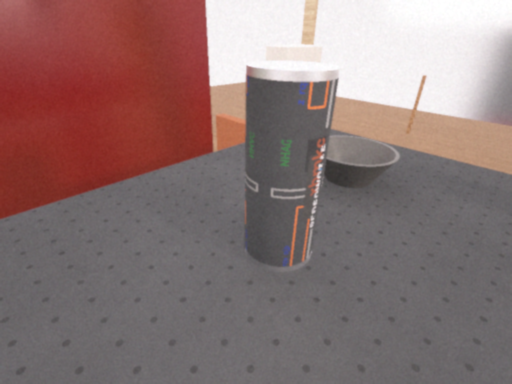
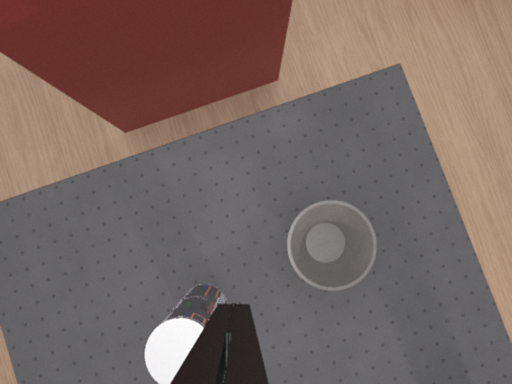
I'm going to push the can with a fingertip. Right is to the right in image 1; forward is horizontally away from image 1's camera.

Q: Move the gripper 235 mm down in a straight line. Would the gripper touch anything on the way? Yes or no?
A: No
